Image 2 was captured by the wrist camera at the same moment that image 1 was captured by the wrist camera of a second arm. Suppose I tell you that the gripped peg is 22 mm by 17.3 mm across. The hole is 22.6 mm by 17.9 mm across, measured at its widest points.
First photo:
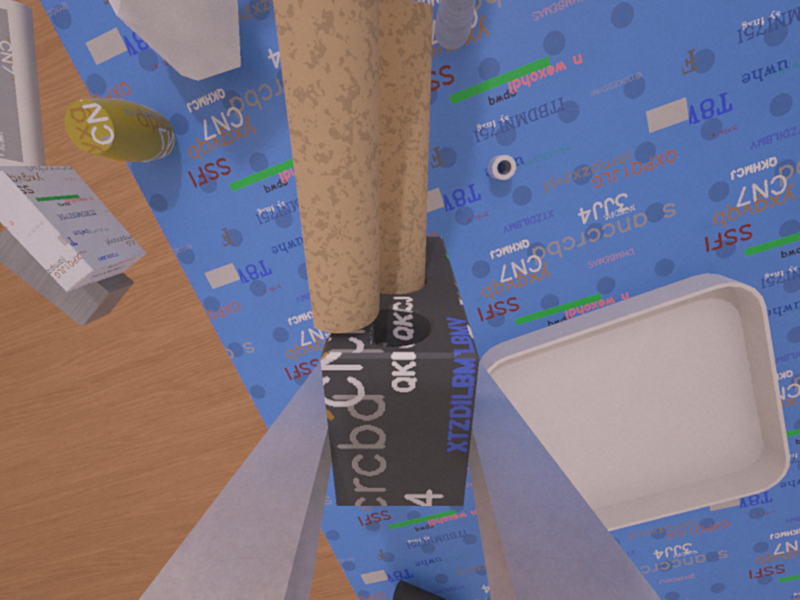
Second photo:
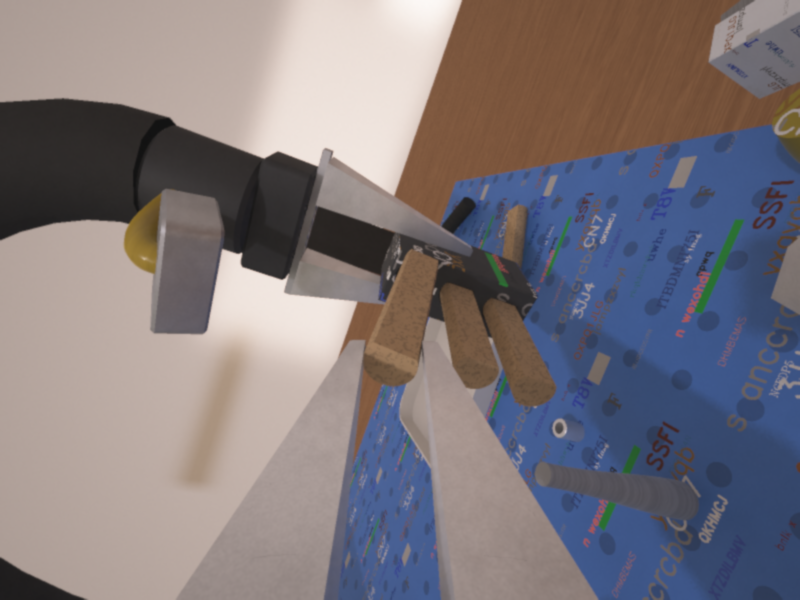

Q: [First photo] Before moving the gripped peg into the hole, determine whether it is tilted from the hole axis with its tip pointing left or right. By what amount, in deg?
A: left, 1 degree
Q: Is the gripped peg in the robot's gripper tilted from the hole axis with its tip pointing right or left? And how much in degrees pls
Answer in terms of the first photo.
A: left, 1 degree
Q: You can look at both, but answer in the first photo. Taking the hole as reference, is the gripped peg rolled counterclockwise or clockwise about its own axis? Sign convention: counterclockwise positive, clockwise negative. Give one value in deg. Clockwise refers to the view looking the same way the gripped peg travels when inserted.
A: 0
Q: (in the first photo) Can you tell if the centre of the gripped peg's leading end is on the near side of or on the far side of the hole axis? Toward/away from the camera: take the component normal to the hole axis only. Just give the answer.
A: far side
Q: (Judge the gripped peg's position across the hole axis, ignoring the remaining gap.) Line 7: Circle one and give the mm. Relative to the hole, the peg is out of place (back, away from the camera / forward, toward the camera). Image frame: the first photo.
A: Back, away from the camera, 1.6 mm
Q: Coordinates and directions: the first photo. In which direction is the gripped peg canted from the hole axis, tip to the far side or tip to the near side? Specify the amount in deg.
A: far side, 9 degrees
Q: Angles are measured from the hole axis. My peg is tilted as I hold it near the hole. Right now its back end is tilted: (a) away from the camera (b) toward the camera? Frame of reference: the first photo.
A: b
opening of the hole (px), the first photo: (393, 324)
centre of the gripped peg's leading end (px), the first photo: (341, 308)
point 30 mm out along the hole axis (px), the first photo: (392, 225)
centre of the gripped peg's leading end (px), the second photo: (421, 263)
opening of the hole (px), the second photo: (411, 279)
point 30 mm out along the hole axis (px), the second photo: (412, 301)
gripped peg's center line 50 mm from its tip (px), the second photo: (410, 297)
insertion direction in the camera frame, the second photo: [0.00, -0.47, 0.88]
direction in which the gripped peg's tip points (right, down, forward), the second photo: [0.16, -0.44, 0.88]
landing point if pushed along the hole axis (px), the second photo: (420, 260)
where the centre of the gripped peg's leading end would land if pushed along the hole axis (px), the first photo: (342, 323)
